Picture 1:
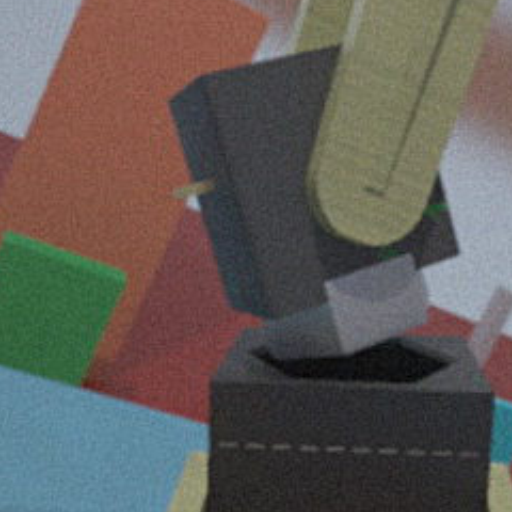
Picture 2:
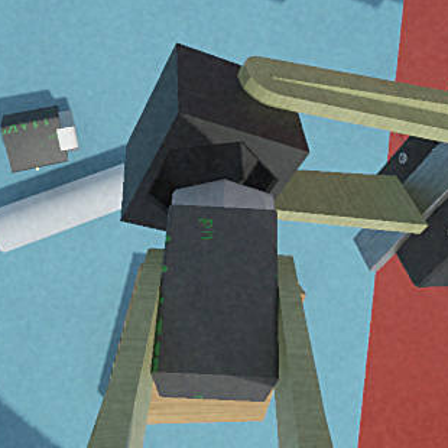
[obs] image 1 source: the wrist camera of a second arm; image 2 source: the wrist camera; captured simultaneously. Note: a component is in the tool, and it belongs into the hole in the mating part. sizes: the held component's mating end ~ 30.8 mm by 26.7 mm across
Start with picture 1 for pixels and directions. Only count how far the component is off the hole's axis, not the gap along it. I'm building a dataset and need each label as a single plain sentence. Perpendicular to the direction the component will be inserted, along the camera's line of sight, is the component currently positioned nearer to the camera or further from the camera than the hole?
It is positioned nearer to the camera.
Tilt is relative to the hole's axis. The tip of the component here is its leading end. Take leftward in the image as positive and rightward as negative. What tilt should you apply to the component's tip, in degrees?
18°
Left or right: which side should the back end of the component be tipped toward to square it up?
Right
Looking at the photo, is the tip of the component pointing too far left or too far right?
It's pointing too far right.
